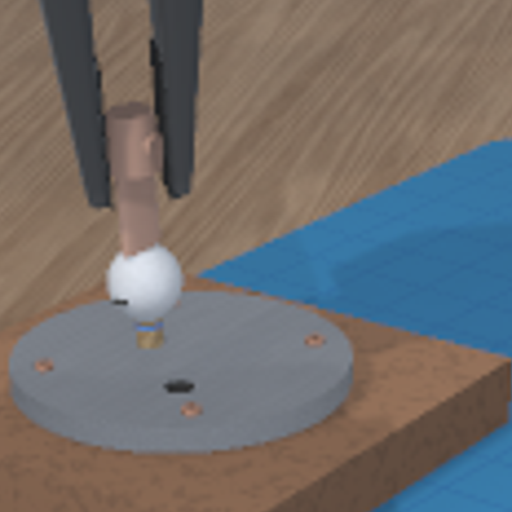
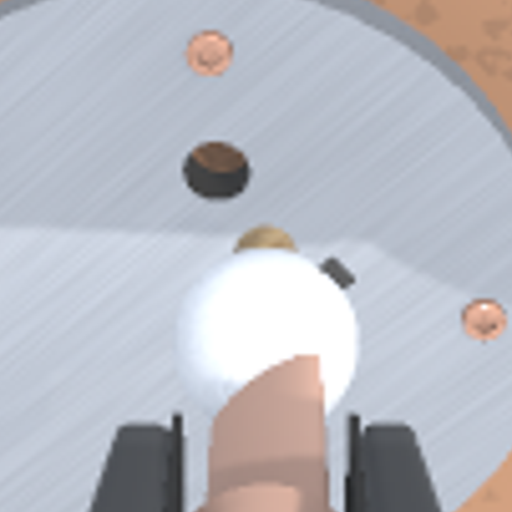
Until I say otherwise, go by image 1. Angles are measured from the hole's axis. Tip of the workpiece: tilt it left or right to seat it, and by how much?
Left by 3°
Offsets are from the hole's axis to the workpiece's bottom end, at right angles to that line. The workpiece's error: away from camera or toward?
Away from the camera.
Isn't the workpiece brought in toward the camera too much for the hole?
No
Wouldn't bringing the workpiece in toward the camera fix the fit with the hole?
Yes
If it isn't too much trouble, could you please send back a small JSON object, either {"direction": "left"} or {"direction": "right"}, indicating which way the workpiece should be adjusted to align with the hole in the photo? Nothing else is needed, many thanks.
{"direction": "right"}
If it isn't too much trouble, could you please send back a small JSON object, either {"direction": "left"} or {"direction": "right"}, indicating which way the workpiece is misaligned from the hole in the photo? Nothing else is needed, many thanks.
{"direction": "left"}
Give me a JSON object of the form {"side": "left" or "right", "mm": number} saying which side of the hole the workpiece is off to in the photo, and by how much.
{"side": "left", "mm": 6}
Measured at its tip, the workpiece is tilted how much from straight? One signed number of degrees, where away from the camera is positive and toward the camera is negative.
+2°
